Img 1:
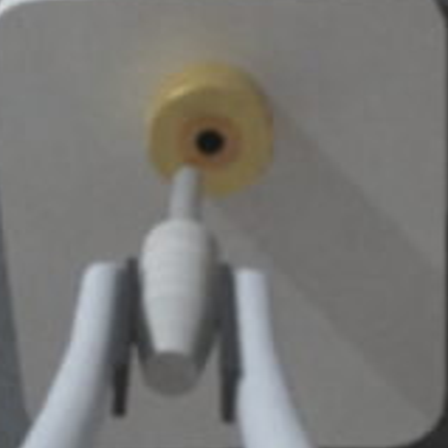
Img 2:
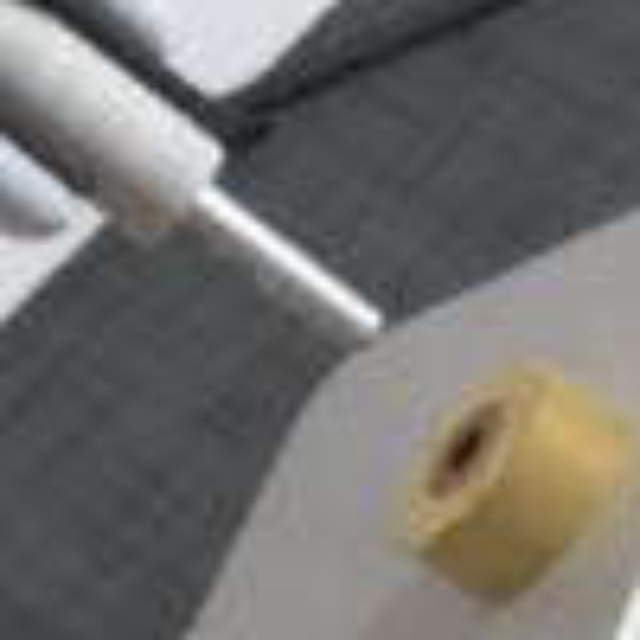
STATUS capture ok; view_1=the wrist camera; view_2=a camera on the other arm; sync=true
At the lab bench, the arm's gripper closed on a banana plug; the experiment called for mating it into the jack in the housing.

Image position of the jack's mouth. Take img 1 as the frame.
(209, 142)
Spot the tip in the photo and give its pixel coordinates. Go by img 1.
(189, 178)
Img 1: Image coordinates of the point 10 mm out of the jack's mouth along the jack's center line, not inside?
(210, 175)
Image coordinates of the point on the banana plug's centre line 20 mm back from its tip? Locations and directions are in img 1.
(181, 261)
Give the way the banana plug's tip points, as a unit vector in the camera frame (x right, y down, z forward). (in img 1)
[0.12, -0.37, 0.92]
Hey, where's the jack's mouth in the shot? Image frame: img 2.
(465, 450)
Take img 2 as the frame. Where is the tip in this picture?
(369, 338)
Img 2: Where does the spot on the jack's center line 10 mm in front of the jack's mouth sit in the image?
(366, 378)
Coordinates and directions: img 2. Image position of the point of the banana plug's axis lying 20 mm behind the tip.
(162, 181)
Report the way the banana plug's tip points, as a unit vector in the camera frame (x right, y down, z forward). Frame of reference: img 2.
[0.73, 0.57, 0.37]
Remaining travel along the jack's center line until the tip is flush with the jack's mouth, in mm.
11.4 mm
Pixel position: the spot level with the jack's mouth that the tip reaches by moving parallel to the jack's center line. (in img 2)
(481, 419)
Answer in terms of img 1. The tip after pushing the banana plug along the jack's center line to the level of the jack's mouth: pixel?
(190, 141)
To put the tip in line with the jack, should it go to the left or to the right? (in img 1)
Right
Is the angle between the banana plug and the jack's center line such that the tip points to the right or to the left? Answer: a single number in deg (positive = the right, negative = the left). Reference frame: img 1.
2.2
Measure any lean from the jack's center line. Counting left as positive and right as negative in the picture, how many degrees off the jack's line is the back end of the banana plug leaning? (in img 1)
2.2°
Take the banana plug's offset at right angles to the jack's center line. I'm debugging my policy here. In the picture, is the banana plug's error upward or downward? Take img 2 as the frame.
Upward
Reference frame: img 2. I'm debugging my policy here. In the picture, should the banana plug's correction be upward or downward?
Downward
